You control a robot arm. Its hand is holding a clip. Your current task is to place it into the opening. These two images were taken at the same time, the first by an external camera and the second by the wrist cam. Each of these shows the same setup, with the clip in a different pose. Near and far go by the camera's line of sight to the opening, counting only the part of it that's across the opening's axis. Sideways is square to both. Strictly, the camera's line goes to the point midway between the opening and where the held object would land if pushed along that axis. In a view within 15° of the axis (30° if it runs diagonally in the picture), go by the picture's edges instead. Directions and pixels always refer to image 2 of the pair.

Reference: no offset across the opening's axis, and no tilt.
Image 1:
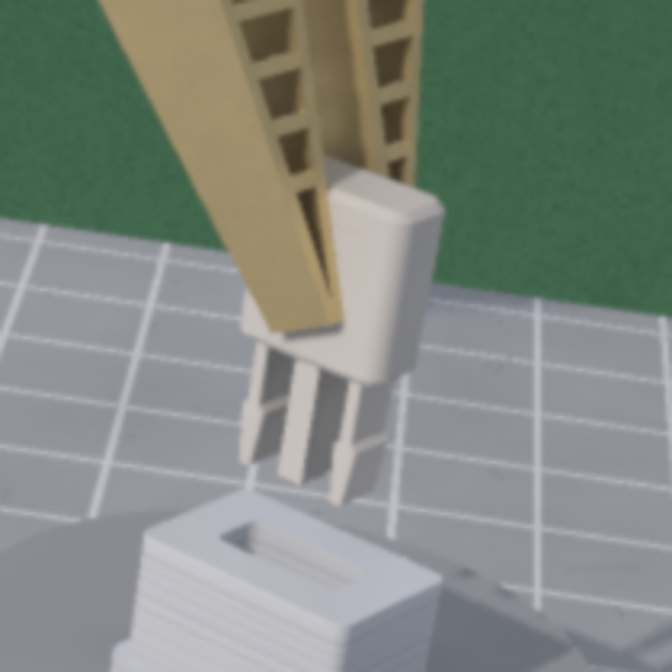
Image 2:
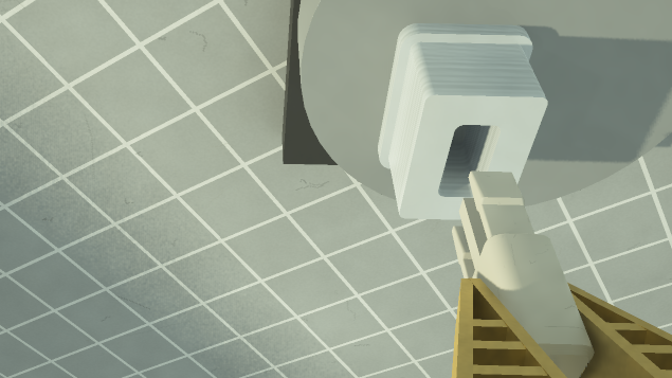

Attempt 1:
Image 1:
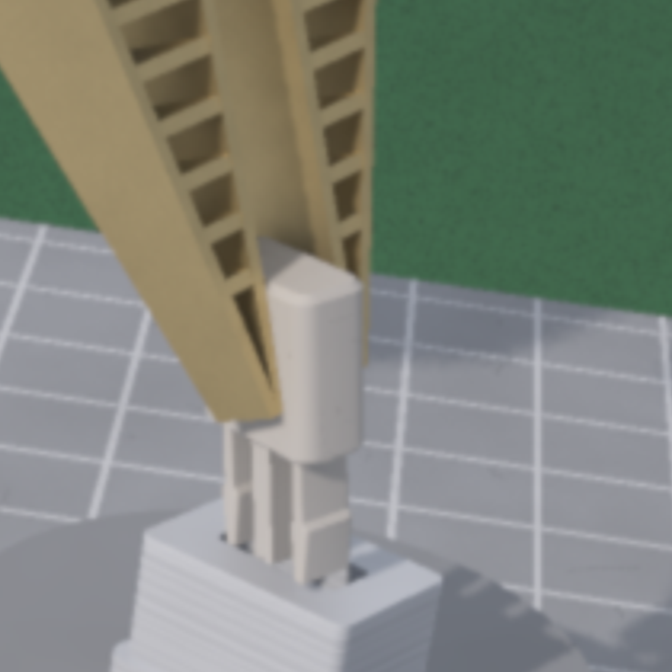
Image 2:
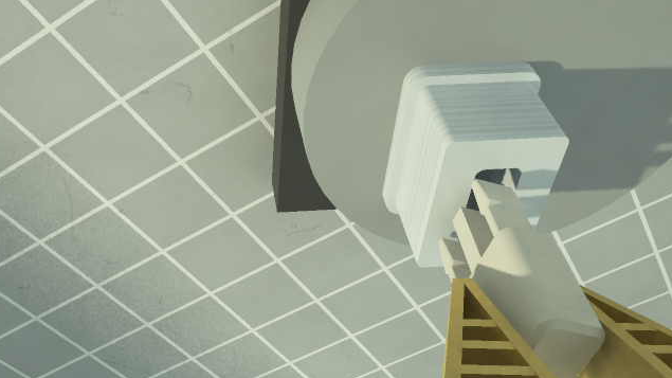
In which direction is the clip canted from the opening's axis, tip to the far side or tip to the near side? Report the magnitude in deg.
far side, 10 degrees

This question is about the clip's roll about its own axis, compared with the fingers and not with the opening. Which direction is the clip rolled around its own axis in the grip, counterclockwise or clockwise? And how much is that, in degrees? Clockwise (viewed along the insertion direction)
clockwise, 15 degrees

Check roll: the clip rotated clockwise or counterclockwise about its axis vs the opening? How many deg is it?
clockwise, 16 degrees

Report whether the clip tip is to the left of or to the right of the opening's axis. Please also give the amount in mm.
left, 3.1 mm
